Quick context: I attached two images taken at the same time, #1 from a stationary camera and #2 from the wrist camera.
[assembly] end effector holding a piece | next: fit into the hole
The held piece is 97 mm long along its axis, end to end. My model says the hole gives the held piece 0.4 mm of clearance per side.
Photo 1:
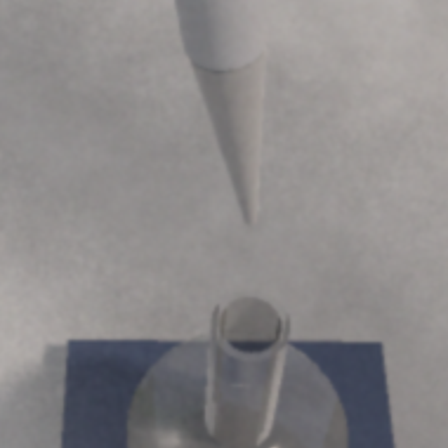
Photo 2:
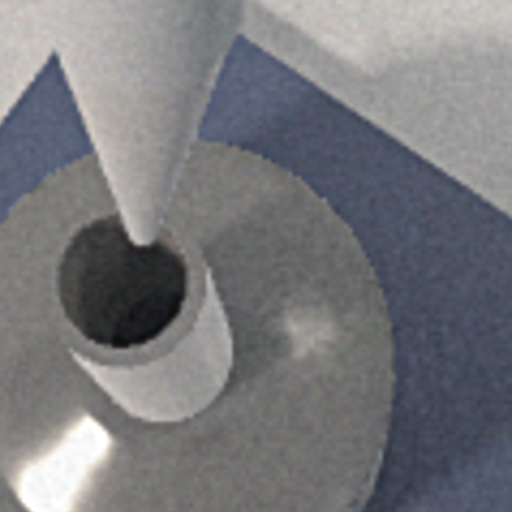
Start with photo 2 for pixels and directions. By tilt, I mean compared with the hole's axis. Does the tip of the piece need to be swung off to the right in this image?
Yes.
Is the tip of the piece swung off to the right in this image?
No.
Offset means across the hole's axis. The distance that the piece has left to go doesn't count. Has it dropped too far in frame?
Yes
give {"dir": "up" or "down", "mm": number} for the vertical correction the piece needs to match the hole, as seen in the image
{"dir": "up", "mm": 1.5}
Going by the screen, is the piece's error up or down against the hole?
The error is down on the screen.
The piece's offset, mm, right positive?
4.9 mm
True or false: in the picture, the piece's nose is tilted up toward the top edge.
False
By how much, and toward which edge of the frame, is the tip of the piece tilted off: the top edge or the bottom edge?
6° toward the bottom edge
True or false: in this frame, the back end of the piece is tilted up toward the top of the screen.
True
